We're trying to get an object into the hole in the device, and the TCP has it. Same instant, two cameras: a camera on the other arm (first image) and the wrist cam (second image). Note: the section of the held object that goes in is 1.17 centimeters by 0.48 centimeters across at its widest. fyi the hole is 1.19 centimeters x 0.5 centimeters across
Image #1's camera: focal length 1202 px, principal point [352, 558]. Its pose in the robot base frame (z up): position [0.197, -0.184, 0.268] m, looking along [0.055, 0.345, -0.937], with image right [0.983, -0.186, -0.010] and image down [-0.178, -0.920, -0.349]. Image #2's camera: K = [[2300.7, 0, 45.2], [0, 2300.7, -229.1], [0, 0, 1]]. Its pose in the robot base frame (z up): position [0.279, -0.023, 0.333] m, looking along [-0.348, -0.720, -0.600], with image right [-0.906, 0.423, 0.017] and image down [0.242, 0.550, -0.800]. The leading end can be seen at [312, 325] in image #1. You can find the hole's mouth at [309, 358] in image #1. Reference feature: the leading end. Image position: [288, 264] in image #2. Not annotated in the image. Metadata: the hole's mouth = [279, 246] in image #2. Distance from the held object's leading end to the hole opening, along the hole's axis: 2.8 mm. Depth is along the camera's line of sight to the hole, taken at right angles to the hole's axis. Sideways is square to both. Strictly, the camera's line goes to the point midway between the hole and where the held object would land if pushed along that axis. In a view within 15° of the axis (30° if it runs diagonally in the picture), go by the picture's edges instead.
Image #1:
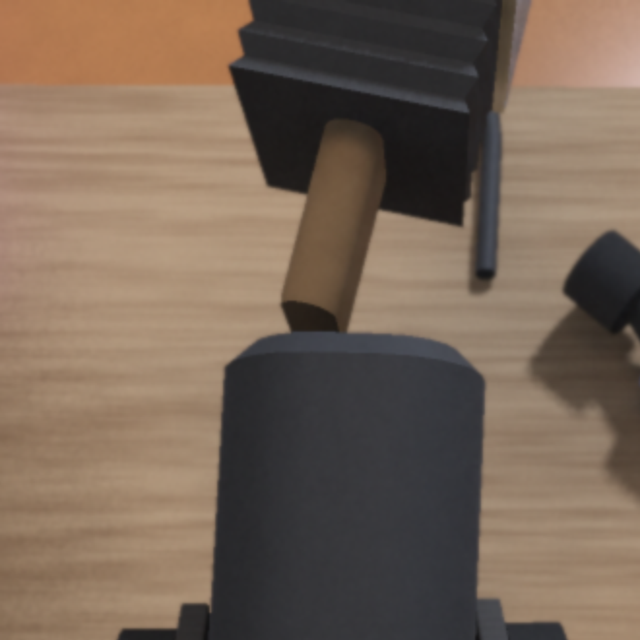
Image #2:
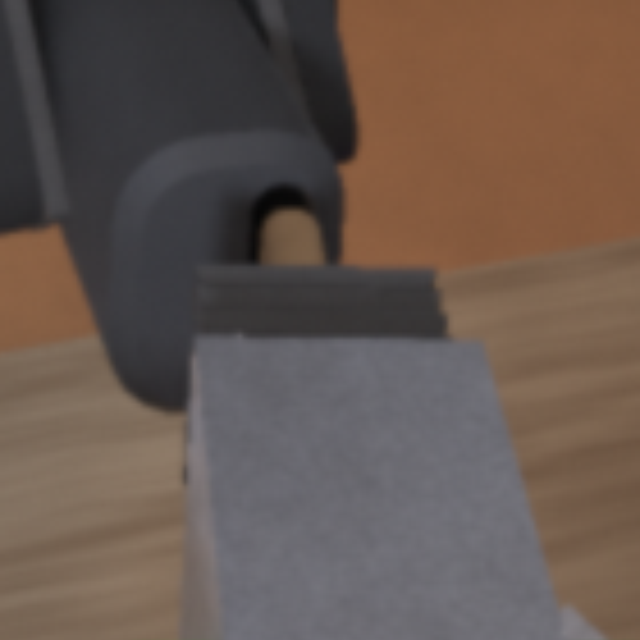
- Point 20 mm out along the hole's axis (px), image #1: [321, 122]
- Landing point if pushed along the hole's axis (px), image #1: [310, 358]
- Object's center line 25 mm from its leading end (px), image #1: [384, 45]
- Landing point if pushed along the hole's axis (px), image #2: [278, 246]

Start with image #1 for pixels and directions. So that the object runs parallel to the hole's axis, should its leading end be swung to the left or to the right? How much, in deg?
Right, 11.2°

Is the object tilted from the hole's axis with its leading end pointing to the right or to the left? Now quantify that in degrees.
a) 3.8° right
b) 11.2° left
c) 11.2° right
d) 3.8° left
b
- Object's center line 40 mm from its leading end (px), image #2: [345, 607]
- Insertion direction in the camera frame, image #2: [-0.19, -0.35, 0.92]
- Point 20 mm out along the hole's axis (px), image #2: [353, 385]
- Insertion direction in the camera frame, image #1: [-0.05, 1.00, -0.08]

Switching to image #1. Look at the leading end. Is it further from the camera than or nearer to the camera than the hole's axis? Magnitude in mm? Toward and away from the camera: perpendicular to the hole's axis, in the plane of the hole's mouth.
0.0 mm
